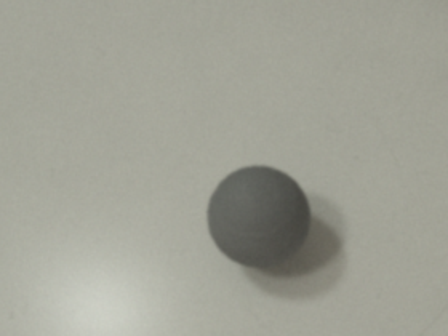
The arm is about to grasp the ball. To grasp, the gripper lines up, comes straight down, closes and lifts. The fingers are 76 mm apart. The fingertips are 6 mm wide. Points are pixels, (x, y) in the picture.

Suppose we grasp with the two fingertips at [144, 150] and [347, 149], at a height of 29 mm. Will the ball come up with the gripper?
No.
